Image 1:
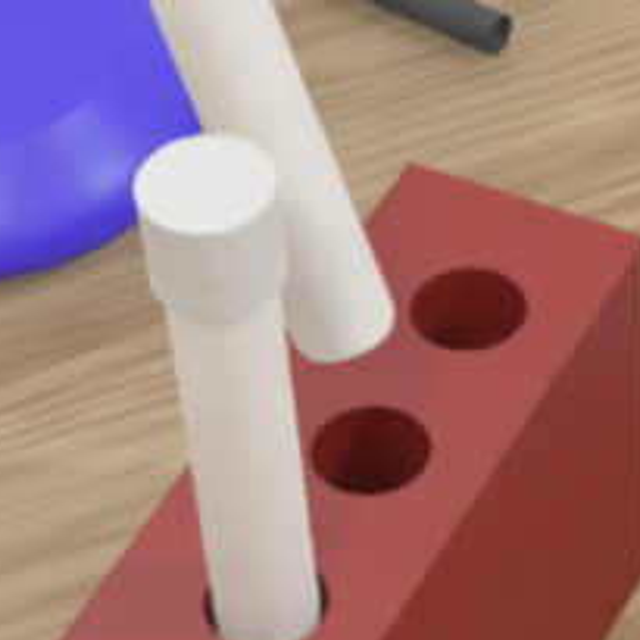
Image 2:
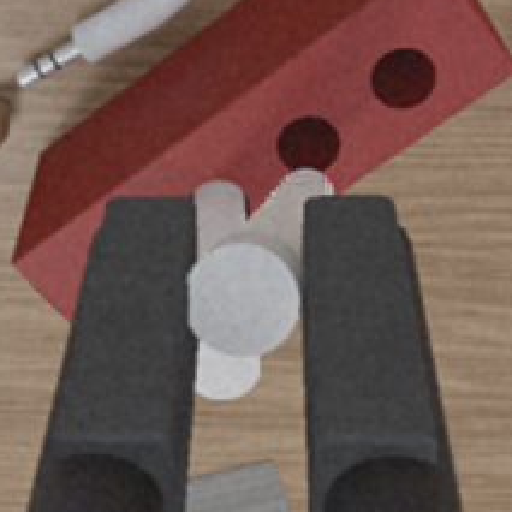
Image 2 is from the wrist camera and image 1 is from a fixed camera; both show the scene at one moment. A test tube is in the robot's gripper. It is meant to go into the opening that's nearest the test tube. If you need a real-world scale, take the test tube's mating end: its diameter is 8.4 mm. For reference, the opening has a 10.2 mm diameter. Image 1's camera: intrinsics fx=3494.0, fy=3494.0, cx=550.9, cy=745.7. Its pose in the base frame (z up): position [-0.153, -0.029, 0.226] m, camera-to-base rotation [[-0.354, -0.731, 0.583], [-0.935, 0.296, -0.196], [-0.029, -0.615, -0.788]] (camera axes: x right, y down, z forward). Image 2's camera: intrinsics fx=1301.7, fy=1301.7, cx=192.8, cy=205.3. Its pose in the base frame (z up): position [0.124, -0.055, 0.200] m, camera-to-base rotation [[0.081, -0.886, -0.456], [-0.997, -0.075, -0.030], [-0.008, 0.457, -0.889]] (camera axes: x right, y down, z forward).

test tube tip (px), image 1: (347, 335)
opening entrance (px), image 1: (370, 450)
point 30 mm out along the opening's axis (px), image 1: (343, 183)
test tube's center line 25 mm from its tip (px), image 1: (234, 60)
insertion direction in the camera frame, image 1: [0.03, 0.61, 0.79]
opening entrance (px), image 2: (308, 145)
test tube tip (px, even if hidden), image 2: (306, 196)
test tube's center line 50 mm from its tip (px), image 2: (275, 246)
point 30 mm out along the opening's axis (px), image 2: (324, 236)
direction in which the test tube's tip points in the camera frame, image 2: [0.15, -0.12, 0.98]
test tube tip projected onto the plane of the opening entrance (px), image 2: (299, 153)
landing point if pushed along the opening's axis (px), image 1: (361, 466)
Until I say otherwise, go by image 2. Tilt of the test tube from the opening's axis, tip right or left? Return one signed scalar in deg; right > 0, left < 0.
+5
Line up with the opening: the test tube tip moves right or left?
right
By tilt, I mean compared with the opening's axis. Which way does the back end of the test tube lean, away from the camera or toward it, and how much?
Toward the camera, 22 degrees.
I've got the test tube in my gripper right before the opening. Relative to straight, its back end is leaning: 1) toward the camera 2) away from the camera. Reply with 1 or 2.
1
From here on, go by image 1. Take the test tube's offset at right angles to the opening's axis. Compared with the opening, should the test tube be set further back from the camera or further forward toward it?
Further back
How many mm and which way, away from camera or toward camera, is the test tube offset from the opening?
1.7 mm toward the camera.
